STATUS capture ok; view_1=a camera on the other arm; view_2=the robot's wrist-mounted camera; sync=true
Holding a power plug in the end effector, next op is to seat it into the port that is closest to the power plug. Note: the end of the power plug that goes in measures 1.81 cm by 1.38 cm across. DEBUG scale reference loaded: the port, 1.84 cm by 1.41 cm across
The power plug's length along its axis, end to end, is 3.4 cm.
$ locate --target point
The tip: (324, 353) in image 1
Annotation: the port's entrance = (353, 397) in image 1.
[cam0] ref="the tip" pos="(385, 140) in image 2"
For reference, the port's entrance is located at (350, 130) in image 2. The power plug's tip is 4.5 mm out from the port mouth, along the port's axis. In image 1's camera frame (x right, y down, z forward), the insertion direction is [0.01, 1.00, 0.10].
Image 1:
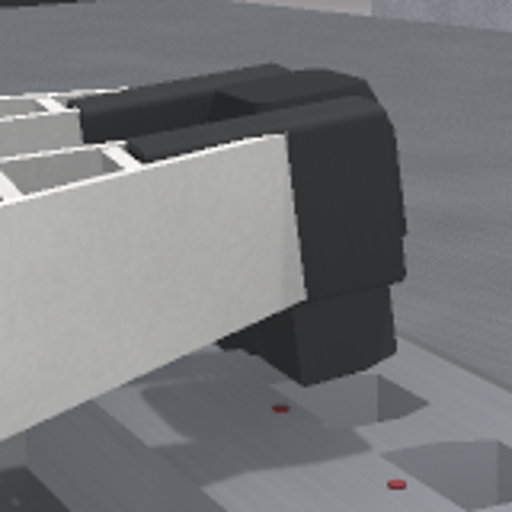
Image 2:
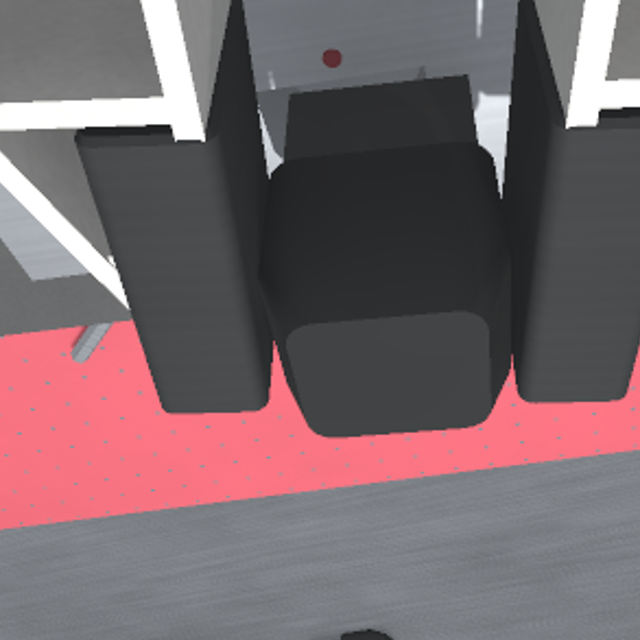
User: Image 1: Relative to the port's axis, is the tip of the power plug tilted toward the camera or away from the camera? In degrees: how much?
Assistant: Away, 2°
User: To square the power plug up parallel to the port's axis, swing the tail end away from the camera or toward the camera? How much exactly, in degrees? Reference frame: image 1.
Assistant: Away, 2°
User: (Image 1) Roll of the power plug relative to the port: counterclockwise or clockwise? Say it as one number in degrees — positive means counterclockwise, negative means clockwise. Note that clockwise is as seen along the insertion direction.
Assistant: -4
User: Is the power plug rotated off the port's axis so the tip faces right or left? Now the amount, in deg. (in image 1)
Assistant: Right, 7°
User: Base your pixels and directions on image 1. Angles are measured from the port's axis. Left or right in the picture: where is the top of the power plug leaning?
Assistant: Left
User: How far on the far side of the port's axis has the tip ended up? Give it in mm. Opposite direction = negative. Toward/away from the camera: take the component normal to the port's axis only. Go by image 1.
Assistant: 2.8
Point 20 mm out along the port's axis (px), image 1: (353, 234)
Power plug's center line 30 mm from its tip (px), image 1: (293, 114)
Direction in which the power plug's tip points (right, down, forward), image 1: [0.12, 0.98, 0.13]
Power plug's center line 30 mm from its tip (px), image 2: (391, 346)
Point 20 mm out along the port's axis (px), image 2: (350, 266)
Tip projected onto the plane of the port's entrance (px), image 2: (384, 112)
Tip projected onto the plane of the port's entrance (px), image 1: (324, 389)
